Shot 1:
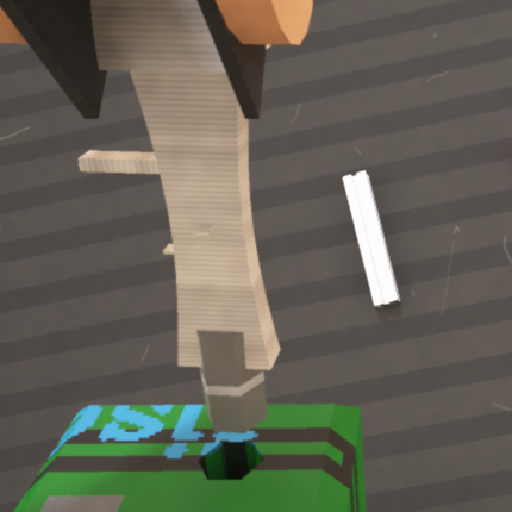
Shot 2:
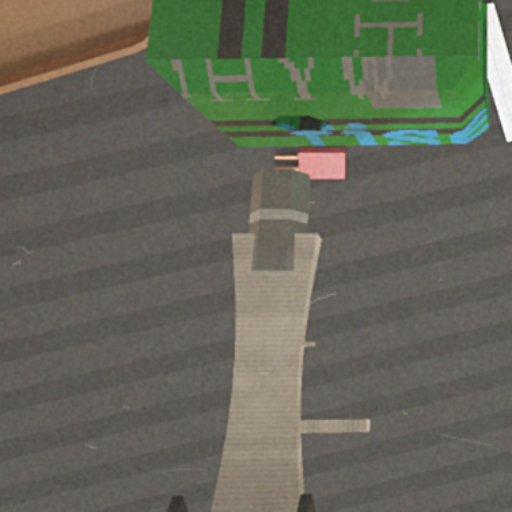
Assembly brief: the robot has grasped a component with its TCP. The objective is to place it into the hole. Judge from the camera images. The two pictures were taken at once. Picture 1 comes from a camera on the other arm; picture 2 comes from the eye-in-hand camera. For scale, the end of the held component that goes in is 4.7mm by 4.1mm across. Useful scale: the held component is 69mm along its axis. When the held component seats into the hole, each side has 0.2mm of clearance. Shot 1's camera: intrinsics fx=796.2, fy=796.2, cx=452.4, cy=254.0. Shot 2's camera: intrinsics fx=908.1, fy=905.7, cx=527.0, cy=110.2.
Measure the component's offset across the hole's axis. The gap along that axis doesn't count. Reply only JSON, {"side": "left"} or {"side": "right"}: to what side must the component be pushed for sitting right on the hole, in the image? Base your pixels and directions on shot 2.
{"side": "right"}
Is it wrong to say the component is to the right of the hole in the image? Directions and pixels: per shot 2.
Yes
